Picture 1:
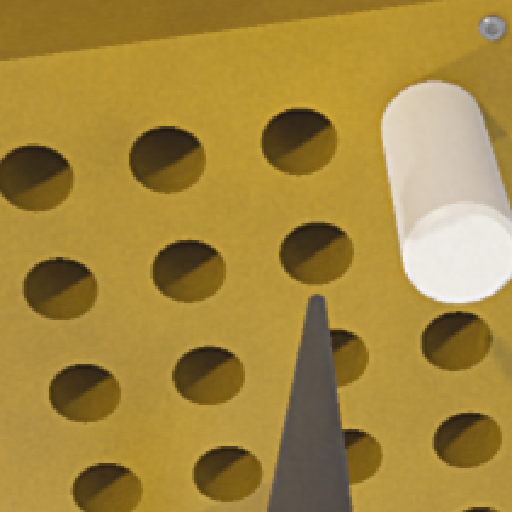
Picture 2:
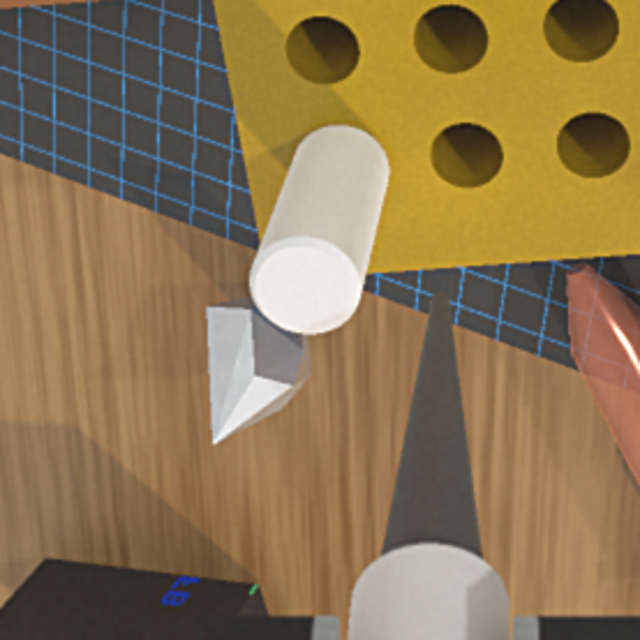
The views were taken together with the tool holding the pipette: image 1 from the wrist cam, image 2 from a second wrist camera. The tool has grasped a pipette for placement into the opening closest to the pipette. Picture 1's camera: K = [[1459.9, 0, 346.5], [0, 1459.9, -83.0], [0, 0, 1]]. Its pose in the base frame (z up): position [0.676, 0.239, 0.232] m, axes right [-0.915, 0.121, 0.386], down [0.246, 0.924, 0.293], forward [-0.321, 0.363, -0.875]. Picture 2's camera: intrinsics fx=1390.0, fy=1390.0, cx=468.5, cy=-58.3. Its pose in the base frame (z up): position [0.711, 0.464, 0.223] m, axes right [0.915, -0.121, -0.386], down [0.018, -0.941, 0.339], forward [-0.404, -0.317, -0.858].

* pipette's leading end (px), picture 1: [316, 301]
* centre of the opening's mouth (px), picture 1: [299, 141]
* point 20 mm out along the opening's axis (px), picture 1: [303, 209]
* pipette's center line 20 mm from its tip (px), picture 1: [313, 399]
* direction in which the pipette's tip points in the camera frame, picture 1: [0.00, -0.34, 0.94]
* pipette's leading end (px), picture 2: [440, 298]
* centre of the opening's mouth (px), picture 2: [466, 155]
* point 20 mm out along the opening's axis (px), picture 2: [458, 216]
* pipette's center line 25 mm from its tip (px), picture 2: [436, 417]
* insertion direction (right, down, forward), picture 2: [0.06, -0.33, 0.94]
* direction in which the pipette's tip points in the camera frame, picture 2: [0.00, -0.34, 0.94]
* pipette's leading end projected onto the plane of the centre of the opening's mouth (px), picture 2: [460, 155]
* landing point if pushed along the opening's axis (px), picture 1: [305, 141]
